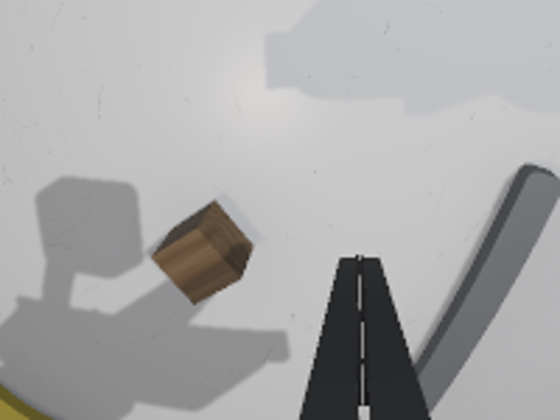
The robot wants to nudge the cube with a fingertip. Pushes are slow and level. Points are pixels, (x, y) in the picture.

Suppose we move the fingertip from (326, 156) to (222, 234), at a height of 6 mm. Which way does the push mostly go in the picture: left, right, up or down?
left

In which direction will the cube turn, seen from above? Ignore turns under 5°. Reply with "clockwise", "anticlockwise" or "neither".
neither
